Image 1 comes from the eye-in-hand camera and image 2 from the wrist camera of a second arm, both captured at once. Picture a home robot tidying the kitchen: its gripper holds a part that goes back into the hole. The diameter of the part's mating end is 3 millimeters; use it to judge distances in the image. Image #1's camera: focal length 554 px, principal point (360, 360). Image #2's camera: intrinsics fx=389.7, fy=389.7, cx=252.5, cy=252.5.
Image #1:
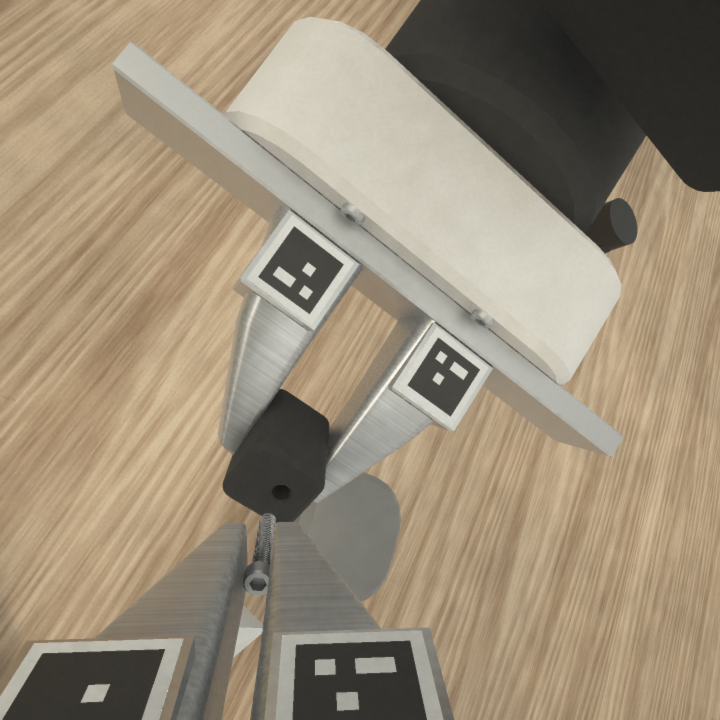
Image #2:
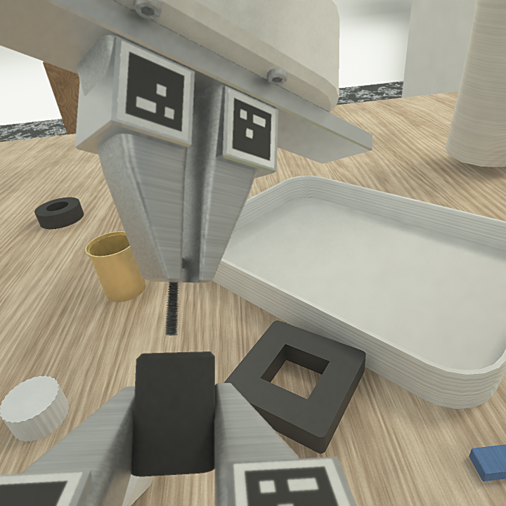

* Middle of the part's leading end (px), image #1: (267, 519)
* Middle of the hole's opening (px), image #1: (280, 494)
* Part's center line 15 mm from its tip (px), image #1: (259, 572)
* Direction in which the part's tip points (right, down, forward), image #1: [-0.08, -0.27, 0.96]
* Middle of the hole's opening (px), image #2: (169, 352)
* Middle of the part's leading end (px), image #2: (171, 335)
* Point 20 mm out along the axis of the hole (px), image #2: (171, 262)
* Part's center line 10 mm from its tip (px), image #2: (173, 291)
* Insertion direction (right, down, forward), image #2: [0.03, 0.97, -0.24]
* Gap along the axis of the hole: 3.9 mm
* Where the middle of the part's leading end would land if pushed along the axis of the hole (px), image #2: (170, 352)
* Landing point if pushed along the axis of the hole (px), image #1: (270, 505)
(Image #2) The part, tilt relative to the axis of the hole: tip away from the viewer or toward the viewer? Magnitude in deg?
Away, 9.3 degrees
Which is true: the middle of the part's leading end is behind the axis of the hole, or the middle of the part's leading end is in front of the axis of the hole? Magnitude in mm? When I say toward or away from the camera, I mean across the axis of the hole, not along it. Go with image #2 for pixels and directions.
Behind, 3.5 mm
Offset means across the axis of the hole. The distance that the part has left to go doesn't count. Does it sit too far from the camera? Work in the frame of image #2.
Yes.
